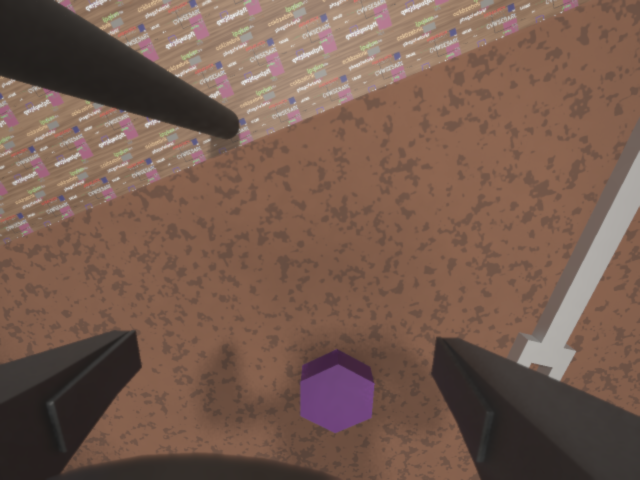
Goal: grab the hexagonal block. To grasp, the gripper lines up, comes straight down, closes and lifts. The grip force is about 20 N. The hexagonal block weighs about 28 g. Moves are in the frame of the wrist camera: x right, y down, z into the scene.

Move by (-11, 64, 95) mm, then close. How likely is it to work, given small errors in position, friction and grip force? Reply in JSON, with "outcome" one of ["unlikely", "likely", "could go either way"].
{"outcome": "unlikely"}

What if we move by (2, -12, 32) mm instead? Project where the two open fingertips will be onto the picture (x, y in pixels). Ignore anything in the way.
(187, 296) and (409, 301)

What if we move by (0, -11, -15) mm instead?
(108, 330) and (452, 338)

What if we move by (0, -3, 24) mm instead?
(175, 321) and (410, 326)
